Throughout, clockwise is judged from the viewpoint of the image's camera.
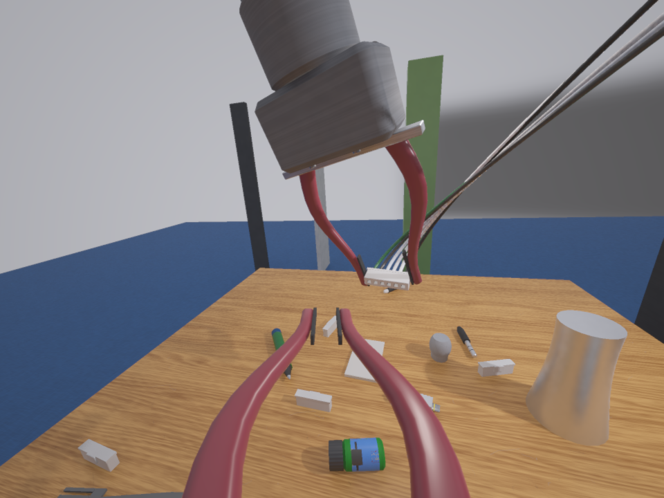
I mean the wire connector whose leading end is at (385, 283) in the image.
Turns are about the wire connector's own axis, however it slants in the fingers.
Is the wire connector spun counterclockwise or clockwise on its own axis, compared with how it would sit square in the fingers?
Clockwise
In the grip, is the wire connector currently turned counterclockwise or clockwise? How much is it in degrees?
13° clockwise
